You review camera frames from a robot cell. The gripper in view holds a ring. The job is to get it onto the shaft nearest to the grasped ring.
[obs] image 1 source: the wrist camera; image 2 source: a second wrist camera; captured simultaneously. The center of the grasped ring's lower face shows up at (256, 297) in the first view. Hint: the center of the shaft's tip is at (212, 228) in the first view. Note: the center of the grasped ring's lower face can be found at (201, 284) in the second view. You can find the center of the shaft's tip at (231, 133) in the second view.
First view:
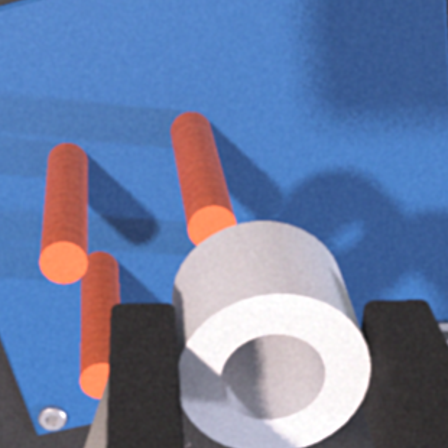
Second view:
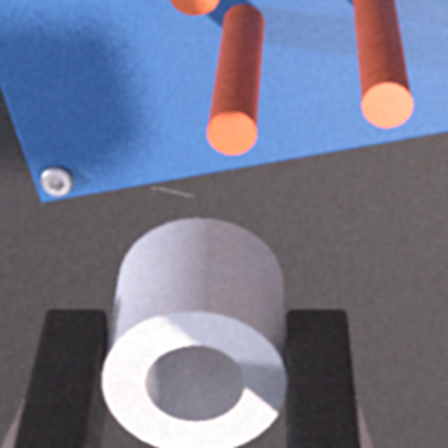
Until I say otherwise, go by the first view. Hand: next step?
Shift the ring 3.9 mm left and 5.0 mm away from the camera. Then push it straight on.
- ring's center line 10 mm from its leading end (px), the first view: (264, 336)
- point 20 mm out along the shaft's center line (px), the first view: (226, 289)
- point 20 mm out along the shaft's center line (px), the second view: (224, 202)
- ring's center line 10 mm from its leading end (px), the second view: (198, 333)
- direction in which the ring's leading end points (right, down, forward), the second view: [0.00, -0.42, 0.91]
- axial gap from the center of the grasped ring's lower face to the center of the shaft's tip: 32.1 mm
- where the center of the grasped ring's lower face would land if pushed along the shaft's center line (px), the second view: (216, 163)
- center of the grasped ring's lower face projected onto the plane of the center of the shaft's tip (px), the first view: (228, 195)
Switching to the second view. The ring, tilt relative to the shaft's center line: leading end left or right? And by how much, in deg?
2° left
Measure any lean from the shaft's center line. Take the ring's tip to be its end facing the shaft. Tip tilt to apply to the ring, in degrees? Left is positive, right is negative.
-2°
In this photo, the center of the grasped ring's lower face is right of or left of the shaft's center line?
left
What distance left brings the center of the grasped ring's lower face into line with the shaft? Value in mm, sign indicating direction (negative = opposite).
-1.9
